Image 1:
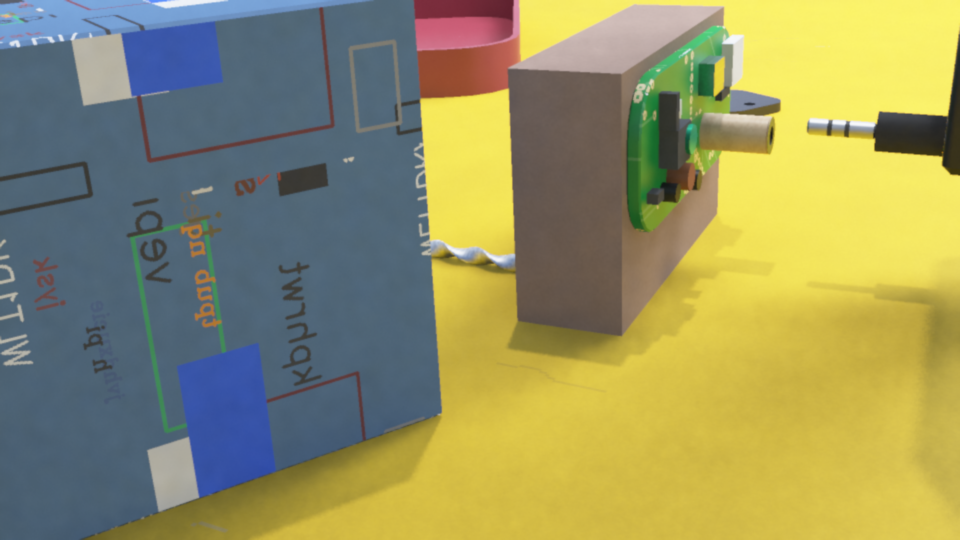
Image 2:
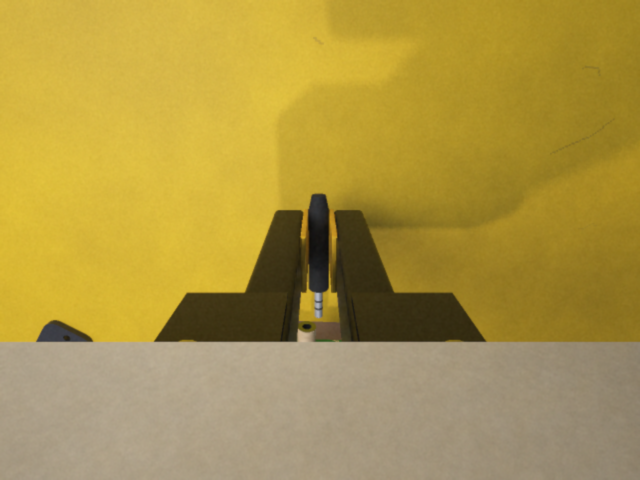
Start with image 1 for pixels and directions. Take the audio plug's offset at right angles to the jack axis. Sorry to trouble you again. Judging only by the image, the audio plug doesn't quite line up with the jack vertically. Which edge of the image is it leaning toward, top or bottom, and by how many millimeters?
Top, 2.5 mm

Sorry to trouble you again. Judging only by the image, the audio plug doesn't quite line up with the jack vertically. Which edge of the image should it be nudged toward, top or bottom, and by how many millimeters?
Bottom, 2.5 mm

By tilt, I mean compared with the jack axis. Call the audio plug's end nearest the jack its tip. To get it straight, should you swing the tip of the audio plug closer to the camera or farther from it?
farther

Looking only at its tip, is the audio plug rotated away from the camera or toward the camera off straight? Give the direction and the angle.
Toward the camera, 2°

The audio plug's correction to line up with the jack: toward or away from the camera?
Away

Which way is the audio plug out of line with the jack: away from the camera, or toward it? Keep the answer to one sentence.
It is out of line toward the camera.
